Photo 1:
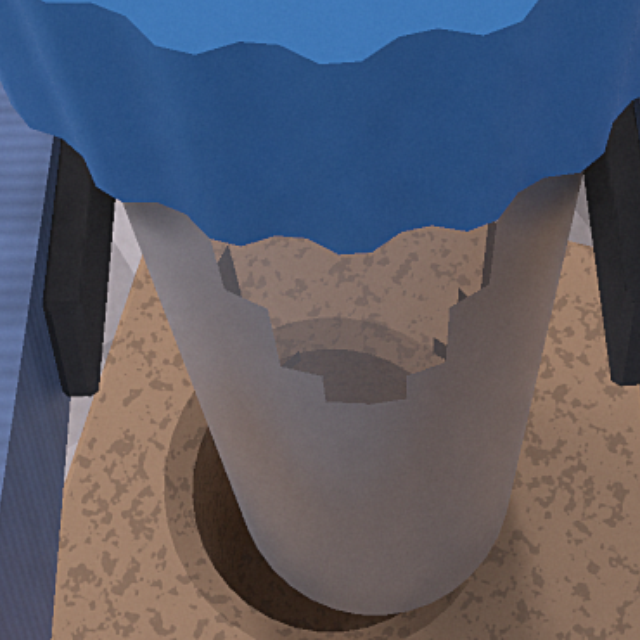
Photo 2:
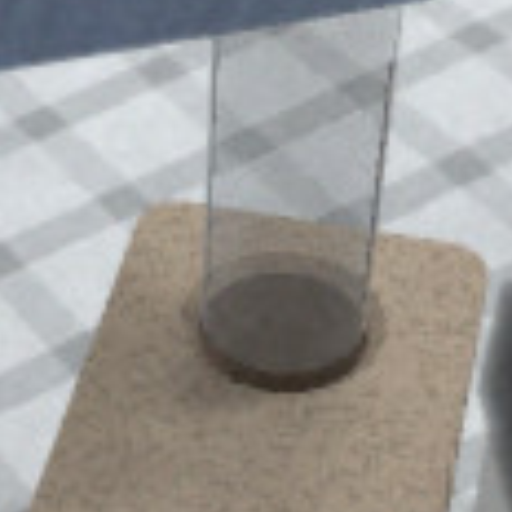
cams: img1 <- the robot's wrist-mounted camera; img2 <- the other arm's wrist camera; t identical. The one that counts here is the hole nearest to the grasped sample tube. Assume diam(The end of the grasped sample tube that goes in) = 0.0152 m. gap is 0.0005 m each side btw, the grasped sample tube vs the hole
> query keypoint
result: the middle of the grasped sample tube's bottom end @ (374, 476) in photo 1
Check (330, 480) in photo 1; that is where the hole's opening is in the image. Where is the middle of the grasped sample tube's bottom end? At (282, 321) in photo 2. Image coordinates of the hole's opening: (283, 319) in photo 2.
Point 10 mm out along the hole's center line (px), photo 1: (323, 438)
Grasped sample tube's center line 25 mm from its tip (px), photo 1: (365, 351)
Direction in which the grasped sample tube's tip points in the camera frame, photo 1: [0.04, 0.46, 0.89]
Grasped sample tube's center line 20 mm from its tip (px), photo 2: (295, 156)
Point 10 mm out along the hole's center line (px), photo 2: (288, 242)
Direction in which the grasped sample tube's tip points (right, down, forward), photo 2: [0.07, 0.69, 0.72]
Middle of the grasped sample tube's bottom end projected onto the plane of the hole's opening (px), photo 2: (281, 339)
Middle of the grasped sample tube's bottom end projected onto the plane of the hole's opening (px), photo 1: (375, 485)

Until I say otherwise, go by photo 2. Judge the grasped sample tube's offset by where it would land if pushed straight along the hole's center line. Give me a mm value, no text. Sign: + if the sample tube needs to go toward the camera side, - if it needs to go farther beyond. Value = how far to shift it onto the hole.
-2.6

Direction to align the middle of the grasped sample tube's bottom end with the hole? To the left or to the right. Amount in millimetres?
0.0 mm

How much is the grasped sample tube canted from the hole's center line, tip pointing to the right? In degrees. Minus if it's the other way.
0

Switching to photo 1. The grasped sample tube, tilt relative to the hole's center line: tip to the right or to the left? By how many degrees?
0°
